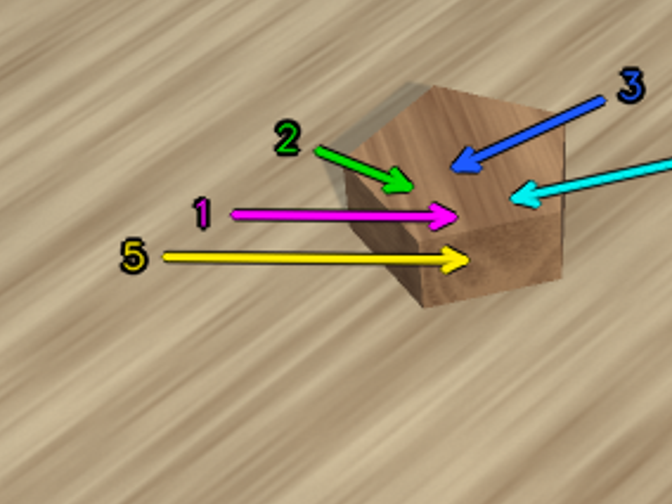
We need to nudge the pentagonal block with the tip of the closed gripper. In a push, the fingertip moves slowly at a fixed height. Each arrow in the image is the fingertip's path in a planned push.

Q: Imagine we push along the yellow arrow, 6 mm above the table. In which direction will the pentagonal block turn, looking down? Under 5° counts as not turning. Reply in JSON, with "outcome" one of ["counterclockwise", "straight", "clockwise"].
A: {"outcome": "counterclockwise"}

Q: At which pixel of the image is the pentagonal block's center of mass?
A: [466, 195]

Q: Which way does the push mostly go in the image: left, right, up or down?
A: right

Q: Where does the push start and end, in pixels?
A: From [166, 256] to [463, 260]
